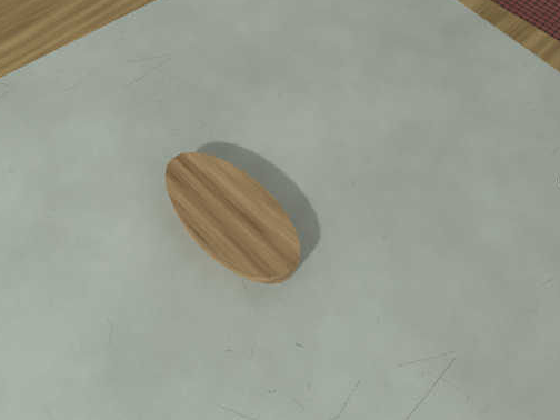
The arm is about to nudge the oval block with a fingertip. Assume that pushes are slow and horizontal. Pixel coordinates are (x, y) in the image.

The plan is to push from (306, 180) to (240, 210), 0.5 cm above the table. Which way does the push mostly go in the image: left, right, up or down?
left

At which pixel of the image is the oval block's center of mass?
(230, 216)

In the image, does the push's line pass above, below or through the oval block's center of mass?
Through it

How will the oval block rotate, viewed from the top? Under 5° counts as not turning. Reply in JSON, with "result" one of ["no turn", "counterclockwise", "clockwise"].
{"result": "no turn"}
